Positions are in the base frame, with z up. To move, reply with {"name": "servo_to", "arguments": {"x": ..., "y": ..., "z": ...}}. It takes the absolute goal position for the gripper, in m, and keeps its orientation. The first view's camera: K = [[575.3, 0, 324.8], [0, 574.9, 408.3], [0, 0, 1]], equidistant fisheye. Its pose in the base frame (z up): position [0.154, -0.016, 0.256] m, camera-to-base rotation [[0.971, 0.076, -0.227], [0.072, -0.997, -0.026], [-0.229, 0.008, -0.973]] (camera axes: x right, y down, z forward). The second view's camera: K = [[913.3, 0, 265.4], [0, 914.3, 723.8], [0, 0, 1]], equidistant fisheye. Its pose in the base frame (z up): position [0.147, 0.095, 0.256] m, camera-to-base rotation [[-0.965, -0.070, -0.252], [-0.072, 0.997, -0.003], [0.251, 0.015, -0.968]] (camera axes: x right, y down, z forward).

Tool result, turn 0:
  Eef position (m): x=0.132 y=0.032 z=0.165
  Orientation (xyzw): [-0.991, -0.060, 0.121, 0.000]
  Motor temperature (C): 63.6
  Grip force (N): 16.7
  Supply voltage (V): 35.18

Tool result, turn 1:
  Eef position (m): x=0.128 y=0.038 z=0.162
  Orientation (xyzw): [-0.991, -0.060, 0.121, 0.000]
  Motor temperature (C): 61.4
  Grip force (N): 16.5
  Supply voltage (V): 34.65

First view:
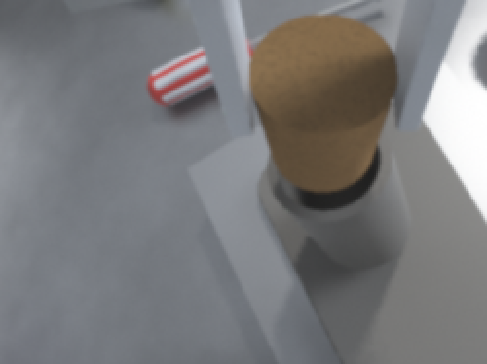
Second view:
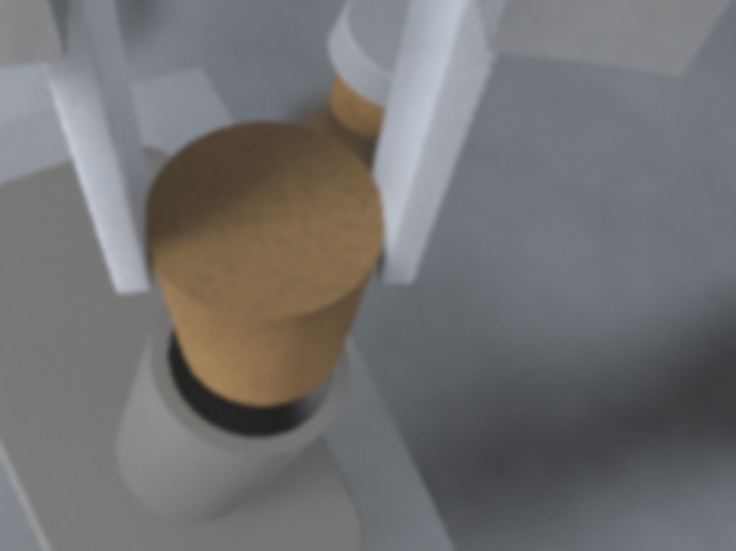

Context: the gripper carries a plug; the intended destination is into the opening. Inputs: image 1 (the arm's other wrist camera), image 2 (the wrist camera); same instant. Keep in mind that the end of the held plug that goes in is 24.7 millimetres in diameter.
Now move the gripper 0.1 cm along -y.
{"name": "servo_to", "arguments": {"x": 0.128, "y": 0.037, "z": 0.162}}
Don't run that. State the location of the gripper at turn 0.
x=0.132 y=0.032 z=0.165
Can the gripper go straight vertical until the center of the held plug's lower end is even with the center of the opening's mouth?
{"name": "servo_to", "arguments": {"x": 0.128, "y": 0.038, "z": 0.152}}
